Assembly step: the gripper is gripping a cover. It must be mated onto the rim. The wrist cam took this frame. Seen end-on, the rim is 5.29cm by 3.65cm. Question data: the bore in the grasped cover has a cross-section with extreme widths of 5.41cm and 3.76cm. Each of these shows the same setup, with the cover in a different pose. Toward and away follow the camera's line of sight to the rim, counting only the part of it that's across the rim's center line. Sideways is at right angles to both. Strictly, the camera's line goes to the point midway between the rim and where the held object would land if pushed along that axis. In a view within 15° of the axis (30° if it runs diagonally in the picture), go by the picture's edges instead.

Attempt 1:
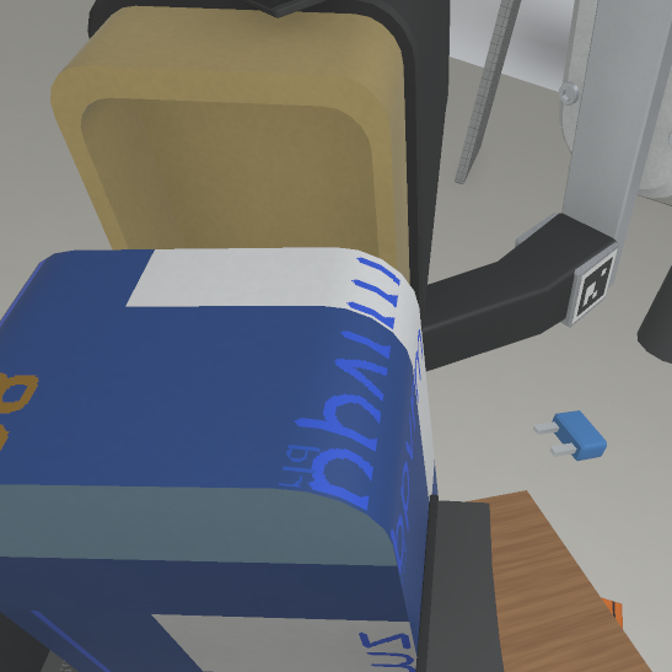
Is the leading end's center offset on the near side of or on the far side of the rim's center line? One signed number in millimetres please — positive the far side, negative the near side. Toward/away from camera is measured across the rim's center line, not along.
9.1
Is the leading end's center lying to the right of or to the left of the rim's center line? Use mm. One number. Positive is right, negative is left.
7.4
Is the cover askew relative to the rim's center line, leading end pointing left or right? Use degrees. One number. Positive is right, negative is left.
0
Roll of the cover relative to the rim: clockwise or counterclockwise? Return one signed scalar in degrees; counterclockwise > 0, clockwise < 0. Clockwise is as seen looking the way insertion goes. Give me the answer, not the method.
4
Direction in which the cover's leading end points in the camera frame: [0.05, -0.78, 0.62]
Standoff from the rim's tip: 16.7 mm

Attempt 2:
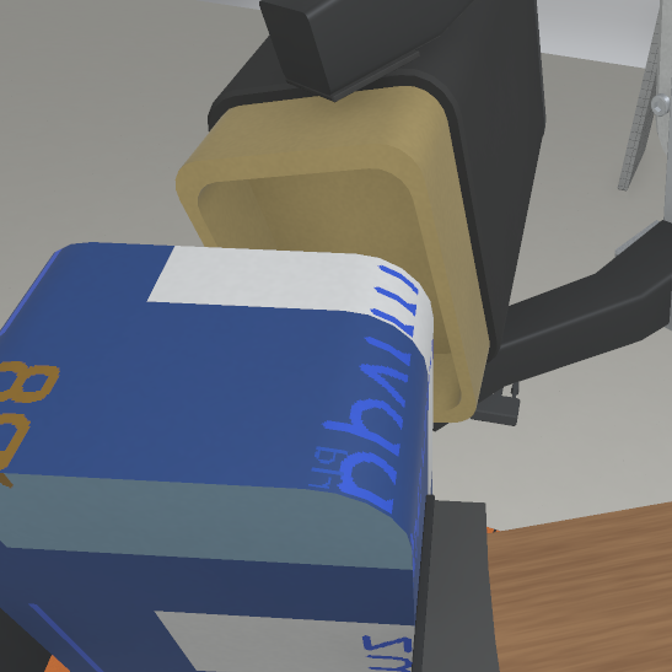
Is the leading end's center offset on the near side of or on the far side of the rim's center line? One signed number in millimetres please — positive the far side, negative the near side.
-2.7
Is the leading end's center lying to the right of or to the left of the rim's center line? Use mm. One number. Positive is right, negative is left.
-1.8
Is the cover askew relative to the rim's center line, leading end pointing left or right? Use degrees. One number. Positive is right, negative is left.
-7
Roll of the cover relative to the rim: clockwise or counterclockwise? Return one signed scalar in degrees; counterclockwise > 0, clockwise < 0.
-12
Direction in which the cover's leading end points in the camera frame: [0.05, -0.77, 0.63]
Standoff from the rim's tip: 28.1 mm

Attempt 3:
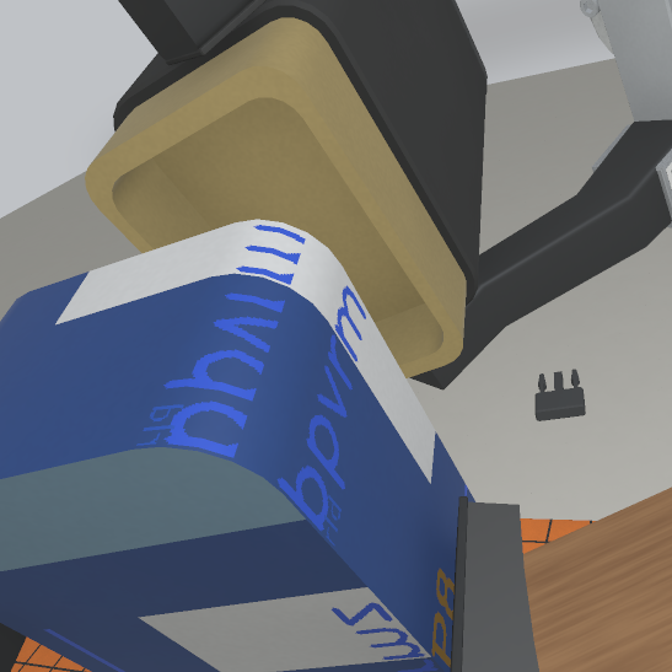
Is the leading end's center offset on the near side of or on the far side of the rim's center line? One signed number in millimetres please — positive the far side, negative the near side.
2.5
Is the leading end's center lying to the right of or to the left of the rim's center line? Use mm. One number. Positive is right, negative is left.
4.4
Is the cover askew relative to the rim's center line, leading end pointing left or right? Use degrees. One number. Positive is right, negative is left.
0
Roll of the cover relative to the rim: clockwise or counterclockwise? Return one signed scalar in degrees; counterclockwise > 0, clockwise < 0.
-7
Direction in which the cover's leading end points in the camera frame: [0.06, -0.76, 0.64]
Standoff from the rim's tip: 28.5 mm

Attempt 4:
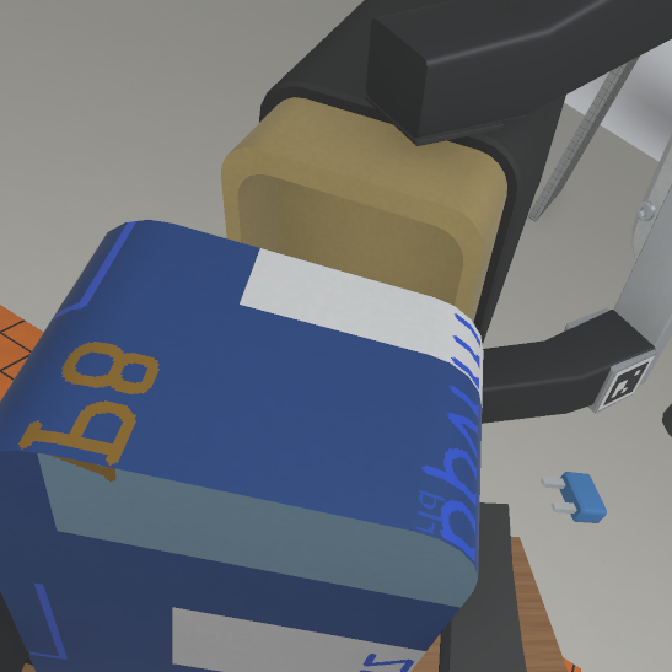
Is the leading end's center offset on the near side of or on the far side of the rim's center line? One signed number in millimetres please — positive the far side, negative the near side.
-2.6
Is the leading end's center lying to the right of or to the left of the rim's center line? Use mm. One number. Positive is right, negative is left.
-1.1
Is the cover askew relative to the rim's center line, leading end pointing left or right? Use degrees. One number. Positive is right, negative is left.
-11
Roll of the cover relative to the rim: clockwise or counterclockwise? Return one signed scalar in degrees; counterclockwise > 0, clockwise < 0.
-8
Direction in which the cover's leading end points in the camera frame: [0.05, -0.77, 0.63]
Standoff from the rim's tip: 24.5 mm
